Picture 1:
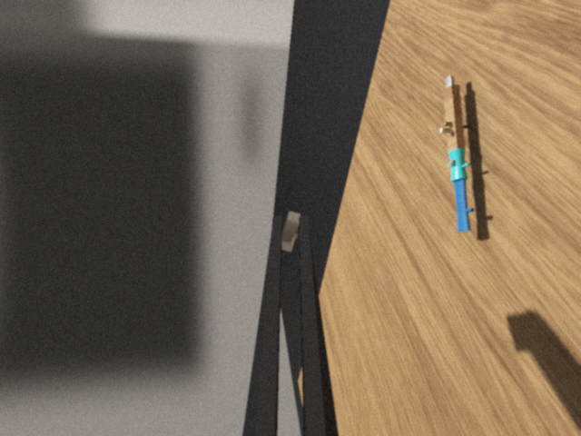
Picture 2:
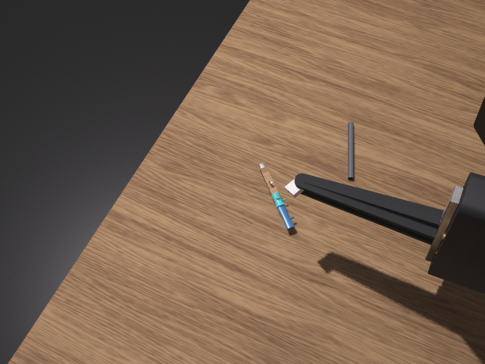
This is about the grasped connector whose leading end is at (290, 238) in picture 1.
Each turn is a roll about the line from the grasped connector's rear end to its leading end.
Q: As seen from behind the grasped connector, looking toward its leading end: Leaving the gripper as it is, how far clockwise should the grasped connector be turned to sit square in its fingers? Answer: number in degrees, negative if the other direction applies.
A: -16

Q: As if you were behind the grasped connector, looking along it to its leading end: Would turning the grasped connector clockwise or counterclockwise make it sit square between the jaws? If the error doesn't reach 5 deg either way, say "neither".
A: Counterclockwise
